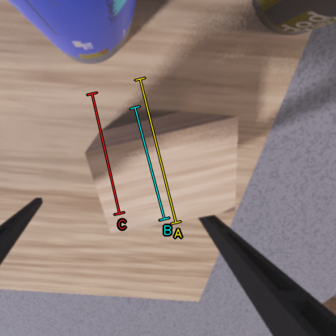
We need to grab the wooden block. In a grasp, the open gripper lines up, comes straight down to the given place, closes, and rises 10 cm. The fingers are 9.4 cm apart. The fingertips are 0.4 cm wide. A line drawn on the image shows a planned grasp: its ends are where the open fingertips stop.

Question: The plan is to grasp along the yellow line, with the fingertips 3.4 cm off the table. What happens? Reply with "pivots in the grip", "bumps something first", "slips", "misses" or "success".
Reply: success
